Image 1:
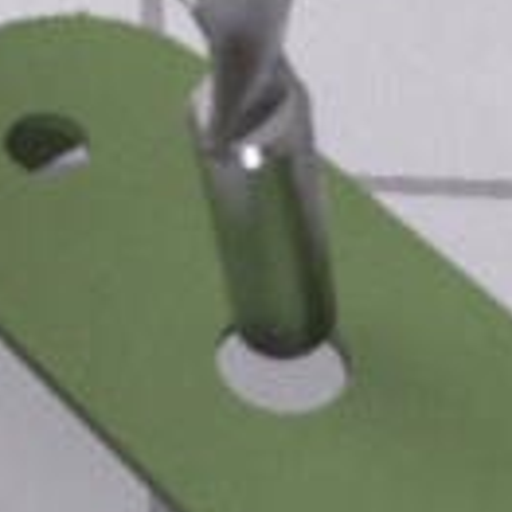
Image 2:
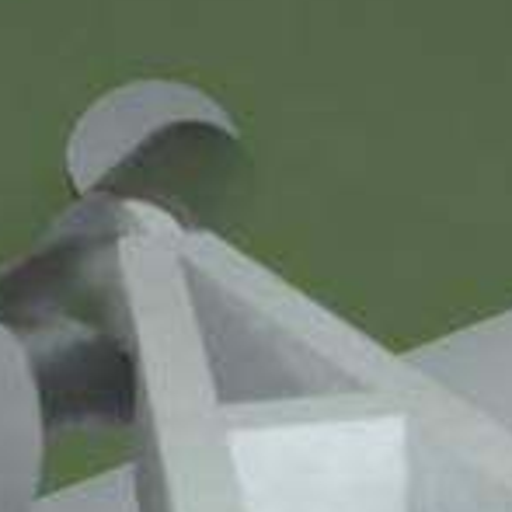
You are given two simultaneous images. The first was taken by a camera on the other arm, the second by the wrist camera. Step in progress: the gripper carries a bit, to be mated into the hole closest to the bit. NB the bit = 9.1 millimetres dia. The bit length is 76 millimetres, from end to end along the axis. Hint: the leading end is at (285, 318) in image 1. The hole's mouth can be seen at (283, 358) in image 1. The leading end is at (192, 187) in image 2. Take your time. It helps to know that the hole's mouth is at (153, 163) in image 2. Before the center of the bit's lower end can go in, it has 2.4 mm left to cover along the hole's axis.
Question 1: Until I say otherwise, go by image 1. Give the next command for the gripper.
Swing the bit's tail end 10 degrees right and 15 degrees to the far side, pivoting on its leading end. Move the bit 2.5 mm to the near side. Then guide it straight in.
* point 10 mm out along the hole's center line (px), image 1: (299, 285)
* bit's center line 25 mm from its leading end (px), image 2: (147, 242)
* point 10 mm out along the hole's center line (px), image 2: (156, 224)
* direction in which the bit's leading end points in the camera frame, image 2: [0.14, -0.19, 0.97]
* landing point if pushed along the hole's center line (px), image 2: (190, 173)
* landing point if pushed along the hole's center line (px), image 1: (281, 335)
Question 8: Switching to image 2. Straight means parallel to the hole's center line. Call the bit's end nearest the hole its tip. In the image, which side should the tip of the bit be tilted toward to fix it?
Left
